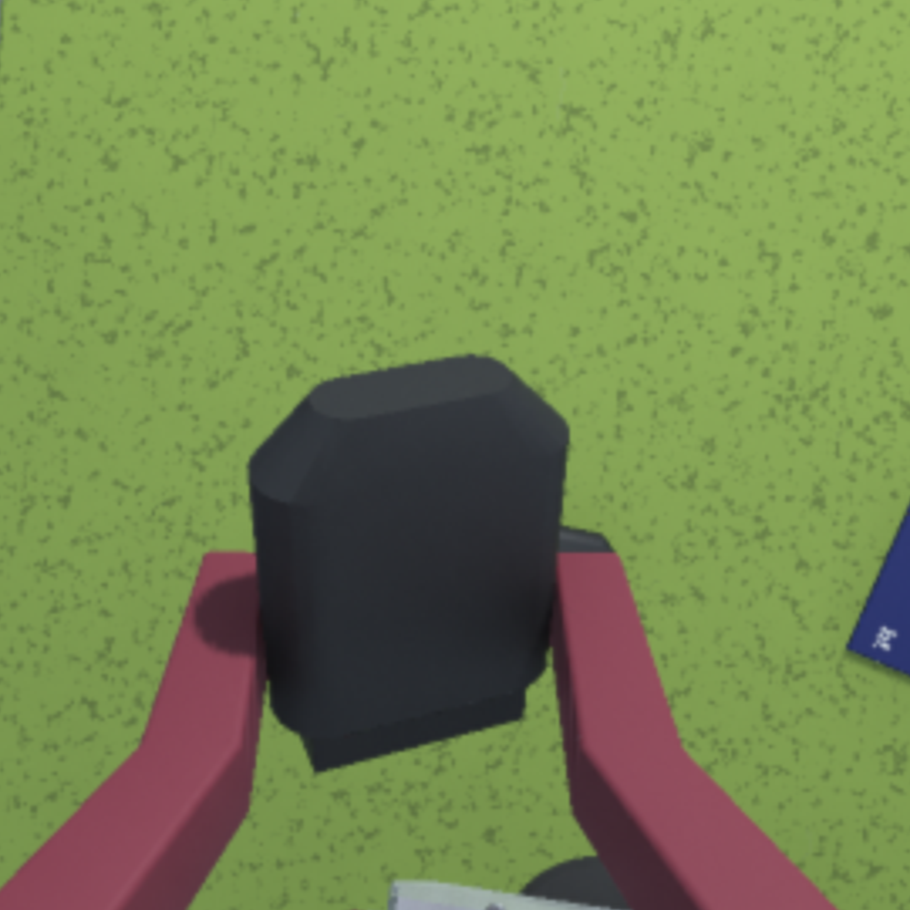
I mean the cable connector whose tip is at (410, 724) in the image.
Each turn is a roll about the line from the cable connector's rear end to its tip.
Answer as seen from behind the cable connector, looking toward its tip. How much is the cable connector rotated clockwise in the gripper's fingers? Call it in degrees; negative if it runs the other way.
-20

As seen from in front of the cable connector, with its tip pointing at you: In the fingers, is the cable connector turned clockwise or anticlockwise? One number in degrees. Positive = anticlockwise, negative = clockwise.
-20

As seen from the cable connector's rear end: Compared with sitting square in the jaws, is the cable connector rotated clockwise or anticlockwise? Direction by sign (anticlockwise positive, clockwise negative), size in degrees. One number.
20
